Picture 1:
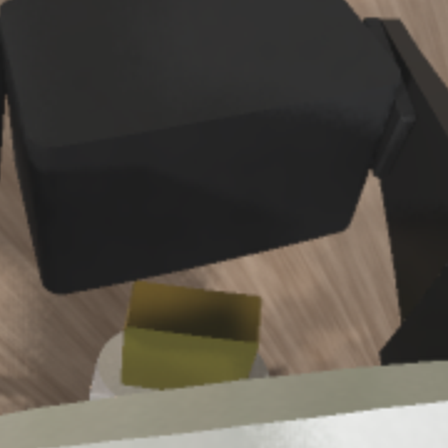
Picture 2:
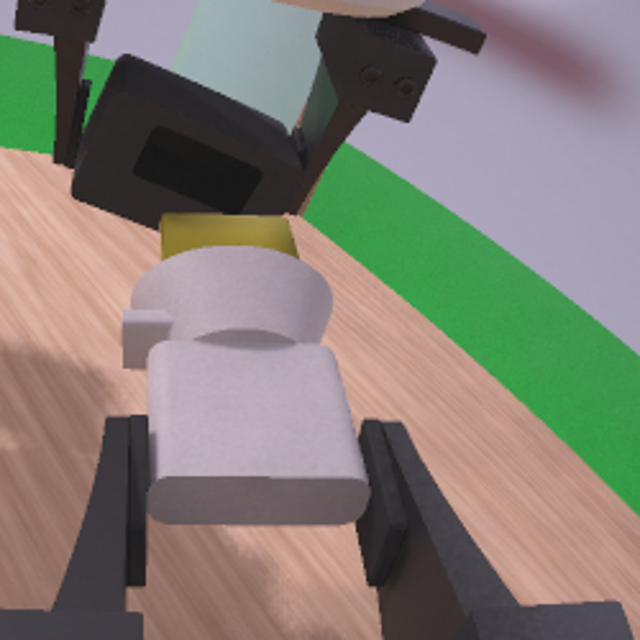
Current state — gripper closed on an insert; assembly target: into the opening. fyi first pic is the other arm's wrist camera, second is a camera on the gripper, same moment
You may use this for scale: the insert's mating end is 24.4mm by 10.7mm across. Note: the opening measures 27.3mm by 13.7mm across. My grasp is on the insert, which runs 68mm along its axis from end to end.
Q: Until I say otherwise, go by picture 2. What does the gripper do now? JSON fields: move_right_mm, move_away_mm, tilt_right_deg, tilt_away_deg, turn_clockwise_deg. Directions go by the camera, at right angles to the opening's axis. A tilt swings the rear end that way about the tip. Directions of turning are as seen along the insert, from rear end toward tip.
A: {"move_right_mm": -3.2, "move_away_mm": -0.7, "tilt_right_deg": 0, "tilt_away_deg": 0, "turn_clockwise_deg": 24}
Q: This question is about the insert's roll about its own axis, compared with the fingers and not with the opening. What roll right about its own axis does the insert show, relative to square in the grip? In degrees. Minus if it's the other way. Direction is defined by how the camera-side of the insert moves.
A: 0
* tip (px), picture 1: x=195, y=311
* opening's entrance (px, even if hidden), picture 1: x=192, y=205
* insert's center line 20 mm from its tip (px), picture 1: x=185, y=363
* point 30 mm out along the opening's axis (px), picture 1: x=177, y=310
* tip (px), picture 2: x=222, y=237
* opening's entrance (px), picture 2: x=198, y=172
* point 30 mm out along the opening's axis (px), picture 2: x=206, y=237
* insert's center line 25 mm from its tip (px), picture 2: x=234, y=310
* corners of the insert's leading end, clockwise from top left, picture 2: x=163, y=212, x=284, y=216, x=278, y=261, x=162, y=258
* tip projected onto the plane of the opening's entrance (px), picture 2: x=212, y=172
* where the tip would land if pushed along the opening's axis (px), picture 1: x=213, y=207
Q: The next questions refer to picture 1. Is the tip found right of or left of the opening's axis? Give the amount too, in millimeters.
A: 3.2 mm right
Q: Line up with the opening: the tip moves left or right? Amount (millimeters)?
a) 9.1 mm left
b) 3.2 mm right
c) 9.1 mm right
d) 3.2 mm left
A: d
